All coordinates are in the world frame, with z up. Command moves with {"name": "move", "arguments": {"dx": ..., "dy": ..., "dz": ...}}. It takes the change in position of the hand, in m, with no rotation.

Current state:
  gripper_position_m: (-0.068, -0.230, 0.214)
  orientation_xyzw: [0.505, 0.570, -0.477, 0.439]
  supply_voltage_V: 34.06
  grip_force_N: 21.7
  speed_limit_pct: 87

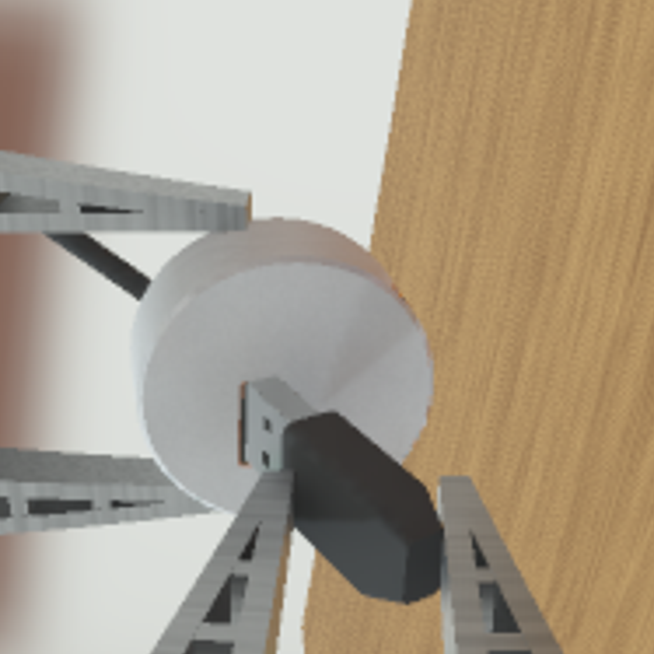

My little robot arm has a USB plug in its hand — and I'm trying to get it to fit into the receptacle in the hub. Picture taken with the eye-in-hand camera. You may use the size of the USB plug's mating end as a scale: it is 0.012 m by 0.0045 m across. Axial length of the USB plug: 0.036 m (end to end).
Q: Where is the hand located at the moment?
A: (-0.068, -0.230, 0.214)
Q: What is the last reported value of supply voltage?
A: 34.06 V
